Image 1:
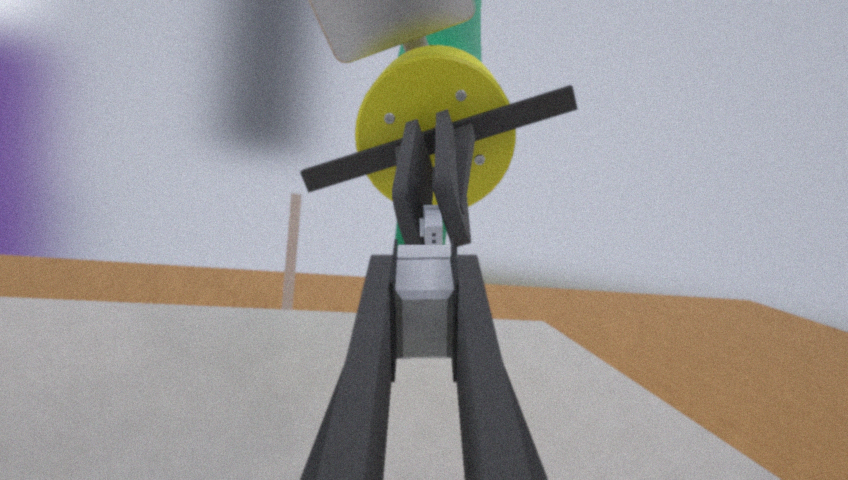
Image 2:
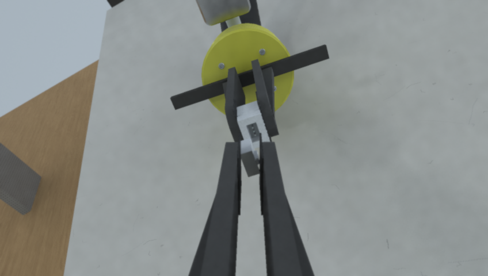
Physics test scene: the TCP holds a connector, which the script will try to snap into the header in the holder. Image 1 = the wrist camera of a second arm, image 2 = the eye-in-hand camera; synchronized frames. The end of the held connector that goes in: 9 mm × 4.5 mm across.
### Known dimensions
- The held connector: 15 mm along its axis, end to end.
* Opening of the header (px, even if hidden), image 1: (422,276)
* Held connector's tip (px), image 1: (434,241)
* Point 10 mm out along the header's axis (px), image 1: (422,258)
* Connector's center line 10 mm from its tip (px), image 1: (432,228)
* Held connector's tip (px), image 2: (248,148)
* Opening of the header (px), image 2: (254,132)
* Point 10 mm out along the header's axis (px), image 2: (255,140)
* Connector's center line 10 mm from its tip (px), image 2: (249,158)
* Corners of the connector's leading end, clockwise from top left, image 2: (240,140), (250,137), (256,155), (246,158)
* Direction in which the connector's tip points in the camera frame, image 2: [-0.03, -0.38, 0.92]
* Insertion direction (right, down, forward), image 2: [-0.03, -0.38, 0.92]
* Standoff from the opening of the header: 18.4 mm
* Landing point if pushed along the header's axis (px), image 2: (246,132)
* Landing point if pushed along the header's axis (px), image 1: (436,271)
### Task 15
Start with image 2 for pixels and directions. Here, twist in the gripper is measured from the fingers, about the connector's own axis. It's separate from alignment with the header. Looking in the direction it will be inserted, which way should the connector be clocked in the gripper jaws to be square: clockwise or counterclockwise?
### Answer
Clockwise
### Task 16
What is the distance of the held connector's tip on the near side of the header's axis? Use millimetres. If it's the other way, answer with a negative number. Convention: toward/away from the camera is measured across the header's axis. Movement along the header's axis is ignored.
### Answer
+0.5
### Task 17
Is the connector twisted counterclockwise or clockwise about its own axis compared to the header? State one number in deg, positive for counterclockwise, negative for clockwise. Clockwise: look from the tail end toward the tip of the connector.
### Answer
0
